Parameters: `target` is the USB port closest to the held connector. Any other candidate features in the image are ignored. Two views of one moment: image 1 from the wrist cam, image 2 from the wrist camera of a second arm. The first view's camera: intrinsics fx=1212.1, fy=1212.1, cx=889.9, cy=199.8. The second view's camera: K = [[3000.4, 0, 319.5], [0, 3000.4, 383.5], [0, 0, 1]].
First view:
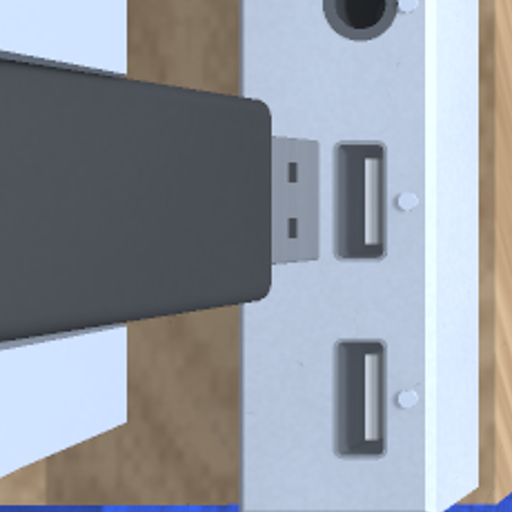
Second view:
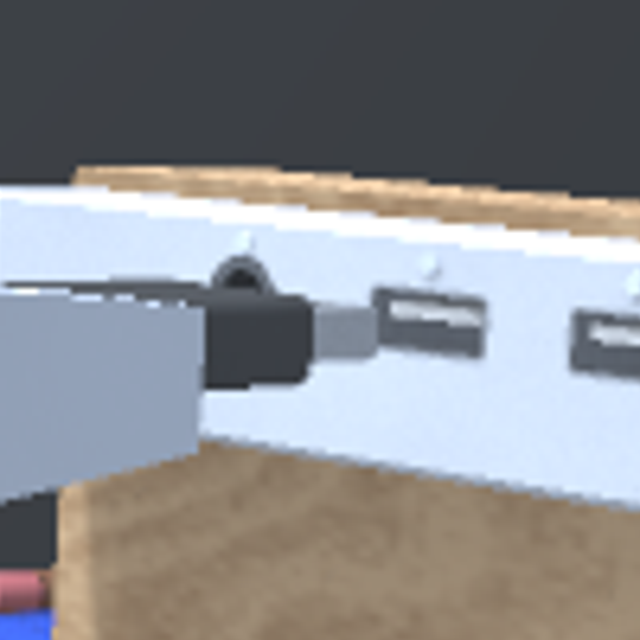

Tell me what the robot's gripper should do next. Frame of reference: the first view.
It's lined up and straight, so slide it straight in.
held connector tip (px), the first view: (298, 200)
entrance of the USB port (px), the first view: (360, 201)
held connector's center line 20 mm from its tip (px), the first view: (182, 200)
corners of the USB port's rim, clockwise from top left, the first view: (337, 144), (383, 144), (383, 257), (337, 257)
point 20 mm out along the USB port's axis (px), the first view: (269, 201)
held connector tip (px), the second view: (324, 326)
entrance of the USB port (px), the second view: (427, 322)
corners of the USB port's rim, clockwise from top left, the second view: (373, 287), (485, 300), (482, 358), (370, 344)
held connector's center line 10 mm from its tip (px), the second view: (248, 330)
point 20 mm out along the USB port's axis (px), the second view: (283, 329)
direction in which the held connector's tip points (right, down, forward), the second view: [0.64, -0.04, 0.77]
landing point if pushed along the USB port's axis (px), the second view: (426, 322)
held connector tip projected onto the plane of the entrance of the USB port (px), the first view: (360, 200)
